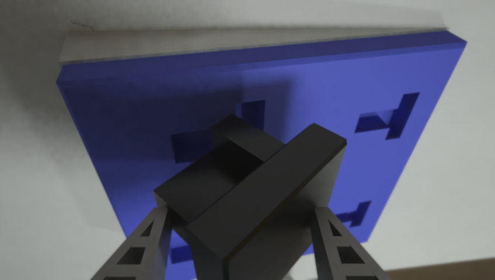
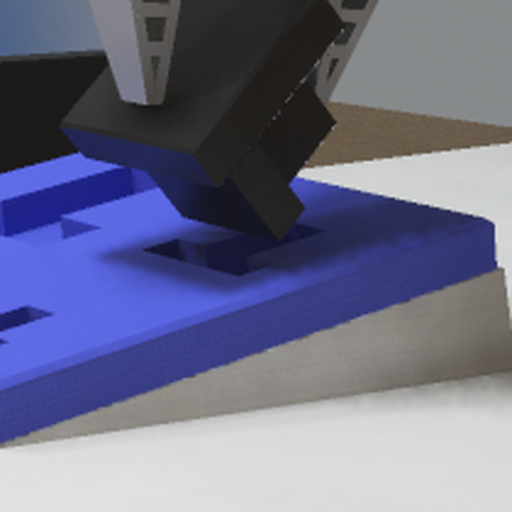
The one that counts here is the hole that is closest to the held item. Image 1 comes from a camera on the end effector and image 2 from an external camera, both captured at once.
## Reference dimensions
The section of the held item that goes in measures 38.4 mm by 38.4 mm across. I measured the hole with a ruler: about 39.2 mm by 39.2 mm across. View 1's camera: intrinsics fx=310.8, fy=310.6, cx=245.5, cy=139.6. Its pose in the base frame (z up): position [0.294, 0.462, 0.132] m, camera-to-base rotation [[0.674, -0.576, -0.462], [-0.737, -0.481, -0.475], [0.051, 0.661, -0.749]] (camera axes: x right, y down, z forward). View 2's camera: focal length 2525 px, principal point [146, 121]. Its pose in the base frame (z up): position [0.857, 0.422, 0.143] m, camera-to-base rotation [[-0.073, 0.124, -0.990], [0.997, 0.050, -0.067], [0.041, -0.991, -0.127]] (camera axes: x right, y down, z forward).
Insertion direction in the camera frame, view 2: [0.10, 0.97, 0.23]
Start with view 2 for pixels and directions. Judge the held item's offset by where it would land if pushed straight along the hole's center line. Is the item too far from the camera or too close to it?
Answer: Too far from the camera, by 7.3 mm.
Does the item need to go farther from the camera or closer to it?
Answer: Closer to the camera, by 7.3 mm.
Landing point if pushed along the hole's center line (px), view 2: [280, 233]
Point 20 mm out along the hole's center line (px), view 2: [241, 168]
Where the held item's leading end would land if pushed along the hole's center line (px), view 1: [193, 147]
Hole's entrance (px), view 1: [219, 143]
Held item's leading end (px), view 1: [197, 174]
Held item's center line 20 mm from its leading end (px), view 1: [234, 202]
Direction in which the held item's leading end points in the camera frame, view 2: [0.53, 0.67, 0.52]
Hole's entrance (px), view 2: [248, 243]
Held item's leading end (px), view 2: [275, 175]
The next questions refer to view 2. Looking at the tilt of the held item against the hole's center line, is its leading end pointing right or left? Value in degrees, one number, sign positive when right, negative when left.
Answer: +26
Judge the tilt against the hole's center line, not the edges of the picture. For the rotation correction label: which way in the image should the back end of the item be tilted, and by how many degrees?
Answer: Right, 26°
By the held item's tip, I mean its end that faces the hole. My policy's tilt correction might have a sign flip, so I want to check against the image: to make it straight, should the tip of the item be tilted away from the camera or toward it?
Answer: The tip should be tilted toward the camera.
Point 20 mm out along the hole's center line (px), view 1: [227, 177]
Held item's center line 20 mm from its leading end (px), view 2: [235, 122]
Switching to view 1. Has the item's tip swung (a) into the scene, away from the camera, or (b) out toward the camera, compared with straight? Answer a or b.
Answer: b
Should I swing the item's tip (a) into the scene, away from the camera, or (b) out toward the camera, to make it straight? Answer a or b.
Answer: a
